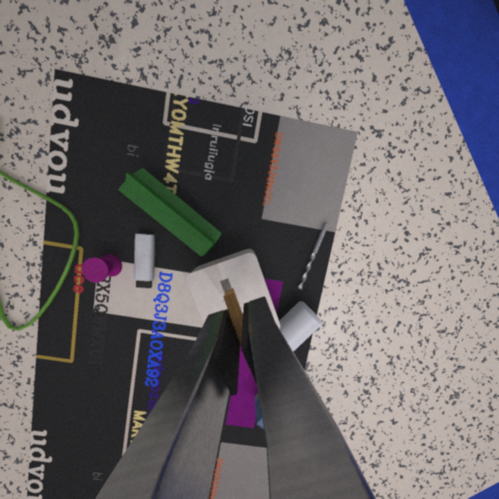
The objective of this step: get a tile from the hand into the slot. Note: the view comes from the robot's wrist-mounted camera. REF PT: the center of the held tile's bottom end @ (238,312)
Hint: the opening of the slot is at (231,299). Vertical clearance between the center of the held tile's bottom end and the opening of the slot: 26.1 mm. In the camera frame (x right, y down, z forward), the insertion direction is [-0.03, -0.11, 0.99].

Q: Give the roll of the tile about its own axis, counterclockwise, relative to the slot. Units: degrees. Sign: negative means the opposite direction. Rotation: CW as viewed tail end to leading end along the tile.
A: 1
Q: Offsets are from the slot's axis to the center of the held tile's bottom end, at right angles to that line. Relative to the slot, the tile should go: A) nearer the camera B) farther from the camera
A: B
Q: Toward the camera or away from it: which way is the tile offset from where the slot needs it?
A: Toward
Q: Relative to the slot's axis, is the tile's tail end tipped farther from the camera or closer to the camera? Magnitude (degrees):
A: Closer, 15°
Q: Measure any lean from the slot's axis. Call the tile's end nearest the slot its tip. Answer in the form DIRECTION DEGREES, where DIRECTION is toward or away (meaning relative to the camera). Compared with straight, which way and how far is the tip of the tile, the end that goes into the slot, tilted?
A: away 15
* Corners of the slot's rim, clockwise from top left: (220,281), (228,278), (242,316), (234,319)
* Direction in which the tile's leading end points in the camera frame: [-0.09, 0.14, 0.99]
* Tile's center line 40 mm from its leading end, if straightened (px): (235,352)
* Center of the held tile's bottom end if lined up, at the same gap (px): (228,314)
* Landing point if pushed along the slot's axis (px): (239,297)
